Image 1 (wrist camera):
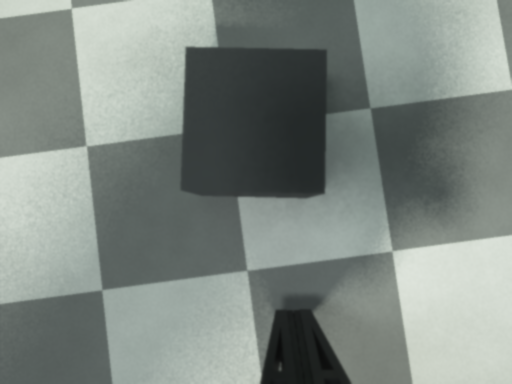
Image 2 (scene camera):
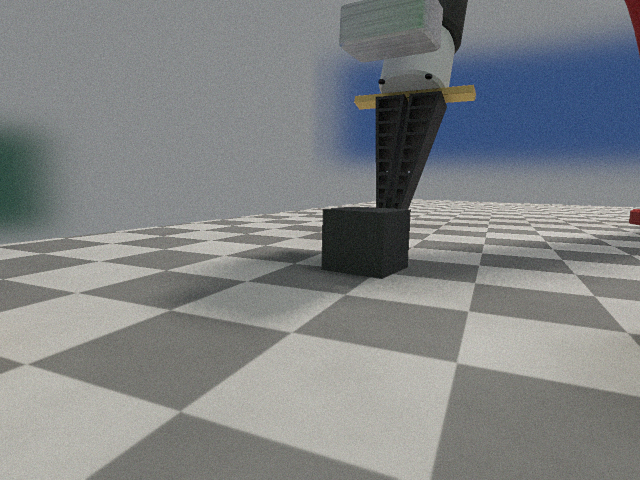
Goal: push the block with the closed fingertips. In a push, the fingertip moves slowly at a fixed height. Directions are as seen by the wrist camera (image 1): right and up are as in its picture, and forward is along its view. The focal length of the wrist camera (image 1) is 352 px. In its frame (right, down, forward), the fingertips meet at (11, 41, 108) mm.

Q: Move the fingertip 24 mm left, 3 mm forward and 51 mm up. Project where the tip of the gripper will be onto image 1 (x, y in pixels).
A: (215, 161)

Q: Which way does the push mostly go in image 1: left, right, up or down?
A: up

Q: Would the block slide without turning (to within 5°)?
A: No

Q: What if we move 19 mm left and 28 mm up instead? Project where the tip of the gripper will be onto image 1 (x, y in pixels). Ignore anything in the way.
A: (230, 235)
